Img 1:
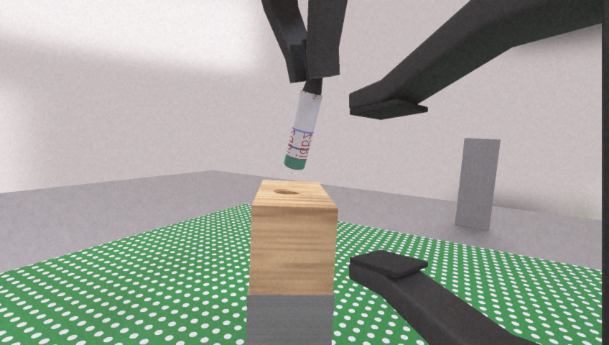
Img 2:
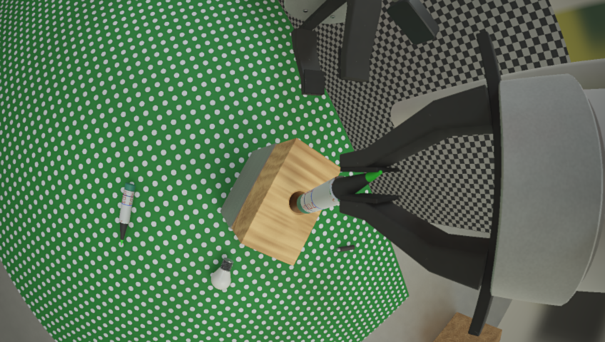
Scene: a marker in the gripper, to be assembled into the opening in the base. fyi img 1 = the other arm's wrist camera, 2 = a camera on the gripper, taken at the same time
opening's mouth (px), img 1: [288, 191]
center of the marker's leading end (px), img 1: [293, 166]
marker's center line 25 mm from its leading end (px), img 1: [301, 135]
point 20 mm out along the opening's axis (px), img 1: [289, 166]
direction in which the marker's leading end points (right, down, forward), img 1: [-0.23, 0.92, 0.31]
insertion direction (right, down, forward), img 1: [-0.05, 0.99, 0.12]
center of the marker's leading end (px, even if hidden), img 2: [306, 203]
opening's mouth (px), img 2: [300, 202]
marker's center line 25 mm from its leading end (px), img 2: [319, 198]
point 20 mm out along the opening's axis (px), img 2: [309, 205]
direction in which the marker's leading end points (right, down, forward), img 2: [-0.36, 0.28, 0.89]
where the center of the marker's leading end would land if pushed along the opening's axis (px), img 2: [296, 201]
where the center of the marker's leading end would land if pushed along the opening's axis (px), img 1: [292, 191]
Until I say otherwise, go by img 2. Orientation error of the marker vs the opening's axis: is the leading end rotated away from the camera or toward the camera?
away
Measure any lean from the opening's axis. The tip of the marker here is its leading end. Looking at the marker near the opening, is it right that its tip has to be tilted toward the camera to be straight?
Yes
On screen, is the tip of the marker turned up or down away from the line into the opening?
down
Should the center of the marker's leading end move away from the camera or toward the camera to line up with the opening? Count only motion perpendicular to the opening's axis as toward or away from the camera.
away
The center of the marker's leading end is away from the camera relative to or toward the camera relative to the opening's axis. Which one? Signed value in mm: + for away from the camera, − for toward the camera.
-4
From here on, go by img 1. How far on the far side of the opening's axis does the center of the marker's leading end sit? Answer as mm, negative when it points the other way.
1
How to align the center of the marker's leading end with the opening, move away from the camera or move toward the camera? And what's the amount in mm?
toward, 1 mm
